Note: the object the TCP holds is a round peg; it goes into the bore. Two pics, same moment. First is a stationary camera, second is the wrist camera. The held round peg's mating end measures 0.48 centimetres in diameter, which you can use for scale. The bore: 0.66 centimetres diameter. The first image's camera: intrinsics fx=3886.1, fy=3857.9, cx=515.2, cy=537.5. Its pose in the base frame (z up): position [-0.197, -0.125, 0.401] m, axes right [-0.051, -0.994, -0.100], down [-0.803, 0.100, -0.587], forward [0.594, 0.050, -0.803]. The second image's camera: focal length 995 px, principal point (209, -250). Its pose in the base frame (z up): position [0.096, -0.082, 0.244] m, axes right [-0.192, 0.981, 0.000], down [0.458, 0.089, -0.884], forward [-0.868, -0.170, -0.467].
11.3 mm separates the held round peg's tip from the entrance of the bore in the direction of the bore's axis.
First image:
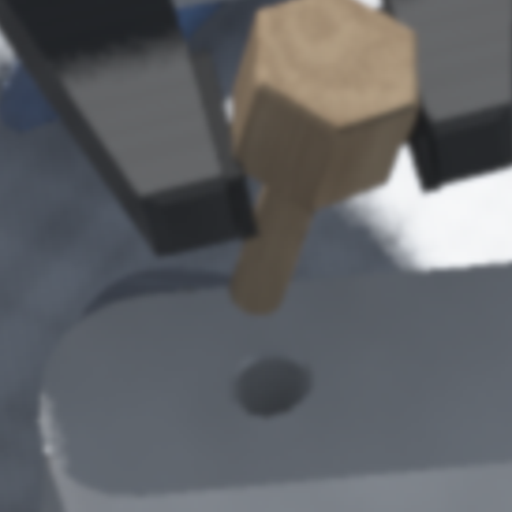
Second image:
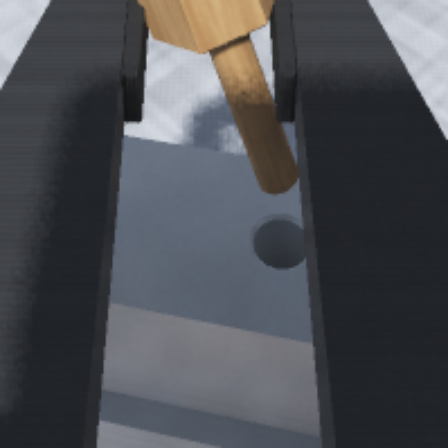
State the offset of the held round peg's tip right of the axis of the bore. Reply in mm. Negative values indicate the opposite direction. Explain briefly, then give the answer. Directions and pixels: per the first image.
Tip at (255, 295), bore at (270, 383)
Gap along the axis ≈ 11.3 mm
Pushed straight in, it lands at (274, 376)
Its miss has a component of 6.0 px right
Scale that way ≈ 11.38 px/mm
Offset = 6.0 / 11.38 = 0.5 mm
Final answer: 0.5
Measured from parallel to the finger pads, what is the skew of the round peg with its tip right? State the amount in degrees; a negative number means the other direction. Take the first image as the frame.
-18
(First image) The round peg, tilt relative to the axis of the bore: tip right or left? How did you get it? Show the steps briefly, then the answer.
Tip at (255, 295)
30 mm back along its center line: (327, 89)
If it were straight, that would be at (197, 56)
The difference has a component of 118.5 px right
At about 12.6 px/mm, that's 118.5 / 12.6 = 9.4 mm
Its top leans asin(9.4 / 30) = 18° that way, so its tip points left
Final answer: left
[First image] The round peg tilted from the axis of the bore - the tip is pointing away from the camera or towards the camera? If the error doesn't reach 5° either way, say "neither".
away
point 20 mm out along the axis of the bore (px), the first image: (234, 236)
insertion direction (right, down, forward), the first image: [0.10, 0.59, 0.80]
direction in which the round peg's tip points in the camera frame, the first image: [-0.25, 0.49, 0.83]
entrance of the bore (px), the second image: (281, 241)
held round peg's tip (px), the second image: (280, 181)
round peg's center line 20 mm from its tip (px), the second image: (226, 35)
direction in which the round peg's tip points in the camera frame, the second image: [0.31, 0.91, 0.28]
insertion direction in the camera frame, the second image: [0.00, 0.88, 0.47]
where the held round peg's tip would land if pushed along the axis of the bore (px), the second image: (277, 245)
